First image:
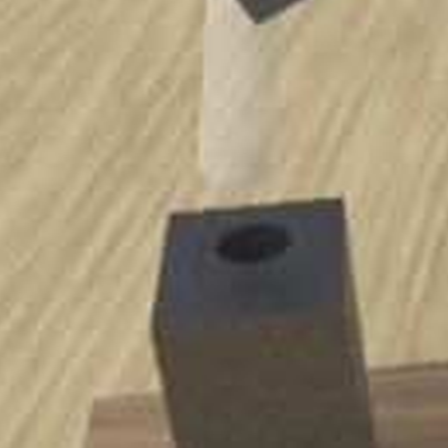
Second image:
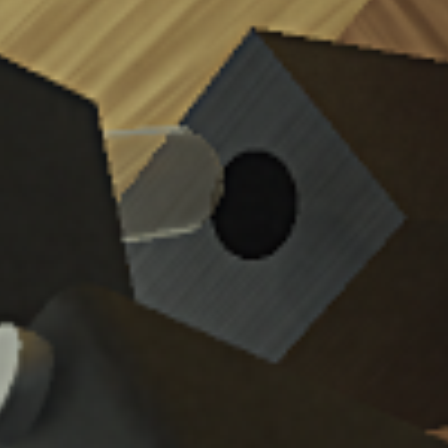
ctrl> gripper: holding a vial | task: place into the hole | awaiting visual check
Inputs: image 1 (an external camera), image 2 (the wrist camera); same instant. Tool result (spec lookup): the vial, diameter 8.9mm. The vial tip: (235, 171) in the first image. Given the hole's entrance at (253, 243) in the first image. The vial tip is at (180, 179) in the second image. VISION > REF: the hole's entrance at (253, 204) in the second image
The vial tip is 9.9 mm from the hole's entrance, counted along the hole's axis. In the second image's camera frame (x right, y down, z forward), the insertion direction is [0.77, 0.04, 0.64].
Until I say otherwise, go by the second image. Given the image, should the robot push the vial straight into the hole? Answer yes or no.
No. Swing the vial's back end 6.5° toward the top of the picture and 9.3° away from the viewer, pivoting on its tip. Shift the vial 1.6 mm toward the bottom of the picture. Then guide it straight in.
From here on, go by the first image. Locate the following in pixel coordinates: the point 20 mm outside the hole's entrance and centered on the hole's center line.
(229, 104)
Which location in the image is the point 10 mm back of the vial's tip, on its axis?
(240, 99)
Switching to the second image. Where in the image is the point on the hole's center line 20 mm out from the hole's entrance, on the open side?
(89, 192)
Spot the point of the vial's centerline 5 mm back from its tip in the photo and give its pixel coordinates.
(146, 183)
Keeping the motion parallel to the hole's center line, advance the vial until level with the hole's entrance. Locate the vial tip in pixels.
(257, 186)
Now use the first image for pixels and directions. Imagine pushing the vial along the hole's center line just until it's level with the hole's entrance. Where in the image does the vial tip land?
(247, 238)
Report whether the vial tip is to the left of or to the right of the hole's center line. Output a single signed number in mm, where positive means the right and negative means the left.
-0.7
